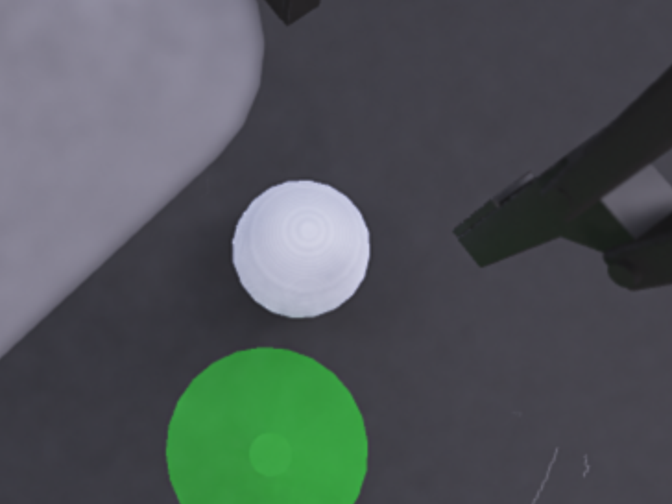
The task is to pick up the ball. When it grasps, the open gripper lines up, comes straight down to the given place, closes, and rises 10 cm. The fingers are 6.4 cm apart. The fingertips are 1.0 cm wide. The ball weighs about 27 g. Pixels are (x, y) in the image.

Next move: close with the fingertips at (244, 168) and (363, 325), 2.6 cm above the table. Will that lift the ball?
Yes.
